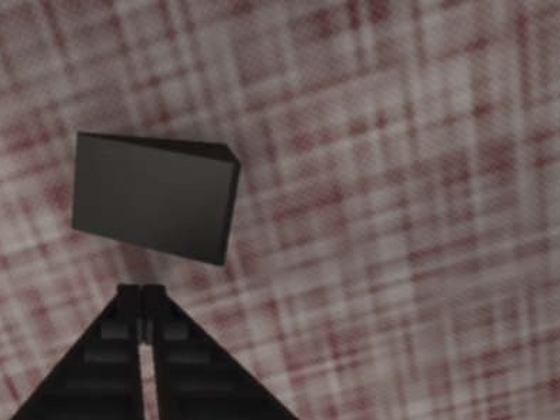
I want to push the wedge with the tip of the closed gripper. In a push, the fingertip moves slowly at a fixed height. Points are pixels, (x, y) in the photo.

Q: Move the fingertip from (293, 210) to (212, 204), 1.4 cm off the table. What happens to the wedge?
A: It slides along with almost no turn.
